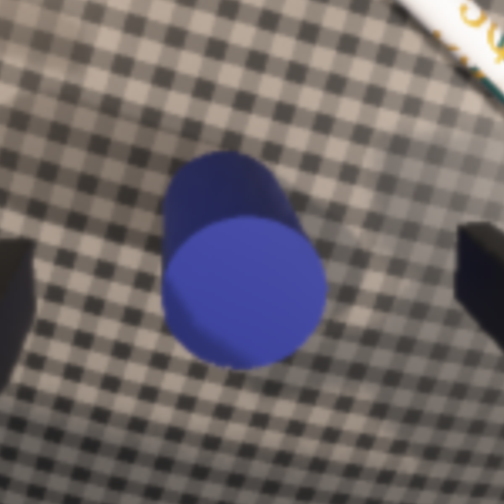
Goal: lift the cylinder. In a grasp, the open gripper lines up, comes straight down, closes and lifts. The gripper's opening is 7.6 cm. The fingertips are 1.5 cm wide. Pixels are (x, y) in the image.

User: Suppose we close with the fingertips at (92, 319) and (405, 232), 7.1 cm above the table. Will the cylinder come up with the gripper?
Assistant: Yes.
